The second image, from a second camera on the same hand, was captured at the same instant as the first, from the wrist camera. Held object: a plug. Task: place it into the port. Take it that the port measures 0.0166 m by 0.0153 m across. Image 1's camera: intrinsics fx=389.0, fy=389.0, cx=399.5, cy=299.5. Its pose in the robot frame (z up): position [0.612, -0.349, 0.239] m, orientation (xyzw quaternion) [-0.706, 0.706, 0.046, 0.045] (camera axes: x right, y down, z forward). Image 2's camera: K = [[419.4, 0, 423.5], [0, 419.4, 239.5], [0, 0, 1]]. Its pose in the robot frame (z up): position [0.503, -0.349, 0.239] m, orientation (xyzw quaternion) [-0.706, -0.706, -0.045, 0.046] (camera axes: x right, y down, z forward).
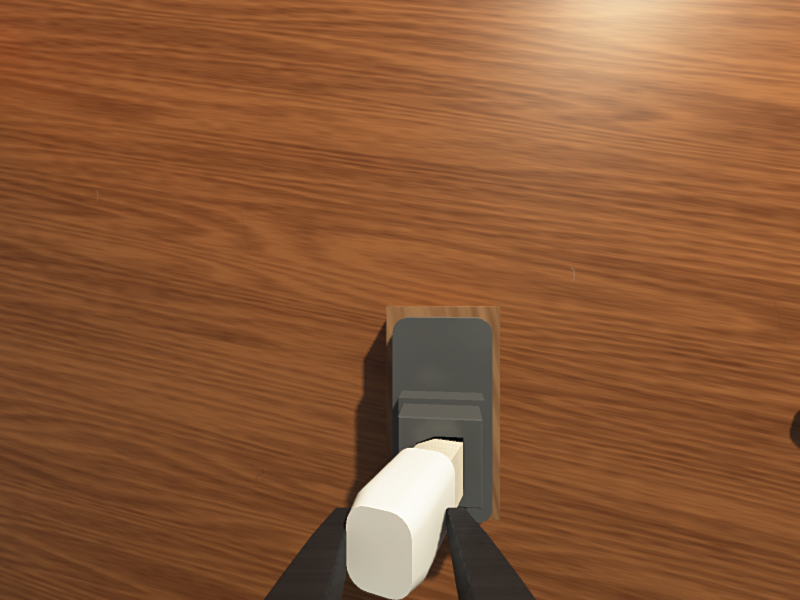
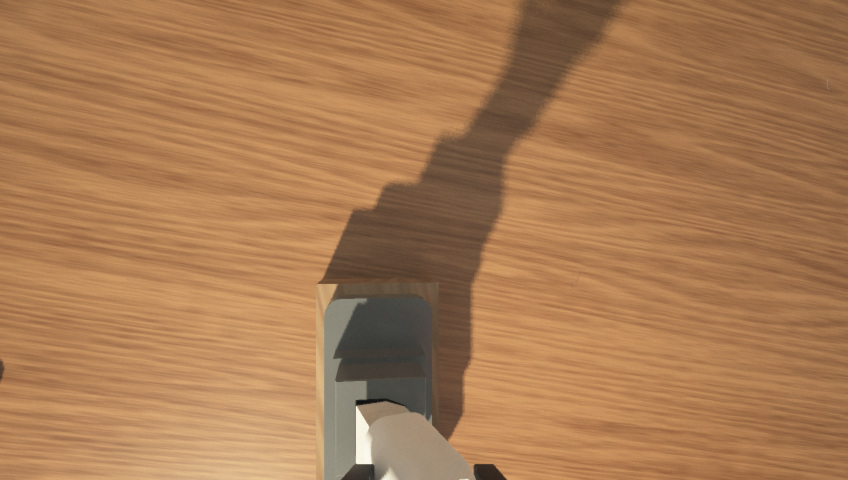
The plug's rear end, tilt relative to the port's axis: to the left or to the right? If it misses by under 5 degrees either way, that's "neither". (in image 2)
right
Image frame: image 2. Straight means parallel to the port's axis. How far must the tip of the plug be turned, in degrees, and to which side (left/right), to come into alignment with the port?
15 degrees, right
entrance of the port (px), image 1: (439, 462)
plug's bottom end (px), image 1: (439, 464)
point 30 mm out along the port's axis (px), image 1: (436, 512)
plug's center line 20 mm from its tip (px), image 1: (419, 493)
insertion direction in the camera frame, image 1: [0.13, 0.00, 0.99]
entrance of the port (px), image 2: (381, 426)
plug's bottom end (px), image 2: (380, 429)
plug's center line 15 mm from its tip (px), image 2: (396, 453)
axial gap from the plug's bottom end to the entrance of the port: 2 mm
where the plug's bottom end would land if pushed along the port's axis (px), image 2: (380, 426)
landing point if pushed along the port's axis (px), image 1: (440, 462)
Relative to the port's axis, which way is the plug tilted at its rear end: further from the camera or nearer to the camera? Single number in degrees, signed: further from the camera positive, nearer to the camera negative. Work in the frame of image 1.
1
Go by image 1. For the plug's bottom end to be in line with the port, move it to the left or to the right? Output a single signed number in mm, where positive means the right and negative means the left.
0
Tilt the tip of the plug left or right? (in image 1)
Left
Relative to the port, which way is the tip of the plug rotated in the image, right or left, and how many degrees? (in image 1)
Right, 15 degrees
